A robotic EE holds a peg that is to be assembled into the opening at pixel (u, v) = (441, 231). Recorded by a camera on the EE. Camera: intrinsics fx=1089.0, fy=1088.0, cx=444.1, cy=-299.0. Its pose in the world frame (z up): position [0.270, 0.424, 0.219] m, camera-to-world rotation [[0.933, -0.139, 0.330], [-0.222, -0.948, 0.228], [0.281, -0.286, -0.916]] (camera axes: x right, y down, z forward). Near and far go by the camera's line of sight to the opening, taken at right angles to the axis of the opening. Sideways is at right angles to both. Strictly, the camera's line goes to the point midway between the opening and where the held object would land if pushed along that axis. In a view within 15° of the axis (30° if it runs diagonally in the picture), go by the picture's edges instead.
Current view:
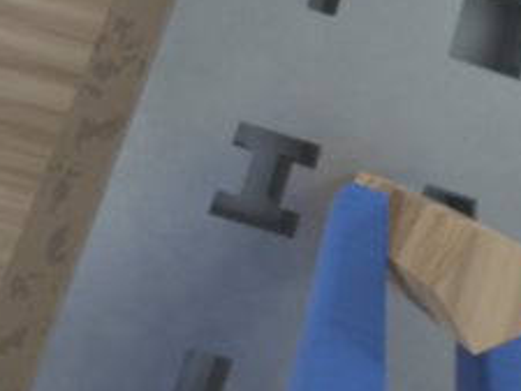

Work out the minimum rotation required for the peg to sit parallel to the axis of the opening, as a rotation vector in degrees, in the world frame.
[0, -1, 0]
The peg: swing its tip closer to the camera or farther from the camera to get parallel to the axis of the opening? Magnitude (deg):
farther, 1°
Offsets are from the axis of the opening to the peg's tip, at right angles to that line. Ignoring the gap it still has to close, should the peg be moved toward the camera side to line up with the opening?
No
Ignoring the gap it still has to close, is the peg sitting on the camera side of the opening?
Yes
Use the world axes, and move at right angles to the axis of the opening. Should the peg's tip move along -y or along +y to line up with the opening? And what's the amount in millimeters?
-y, 6 mm
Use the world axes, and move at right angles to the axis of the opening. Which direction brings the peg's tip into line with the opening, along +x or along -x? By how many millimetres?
+x, 10 mm
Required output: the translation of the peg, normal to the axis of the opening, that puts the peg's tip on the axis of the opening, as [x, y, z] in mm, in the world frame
[10.3, -5.6, 0.0]
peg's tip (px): (371, 212)
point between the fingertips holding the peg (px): (421, 218)
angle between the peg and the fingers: 39°
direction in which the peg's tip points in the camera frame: [-0.29, 0.28, 0.91]
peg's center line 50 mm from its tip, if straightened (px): (470, 277)
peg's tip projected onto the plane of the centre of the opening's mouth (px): (370, 212)
